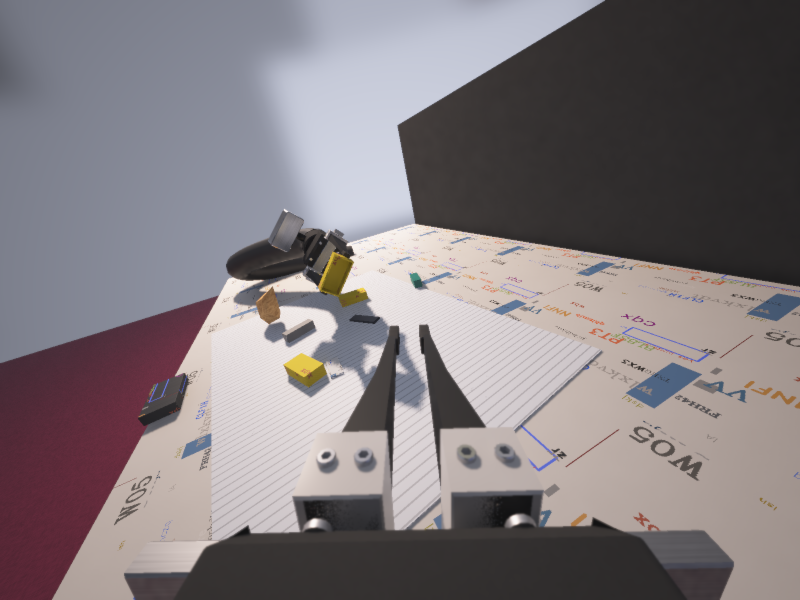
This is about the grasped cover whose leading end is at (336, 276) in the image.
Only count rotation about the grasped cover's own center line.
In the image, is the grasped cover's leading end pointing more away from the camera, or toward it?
Toward
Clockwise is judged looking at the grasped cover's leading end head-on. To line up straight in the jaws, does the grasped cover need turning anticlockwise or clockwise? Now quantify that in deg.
8° clockwise
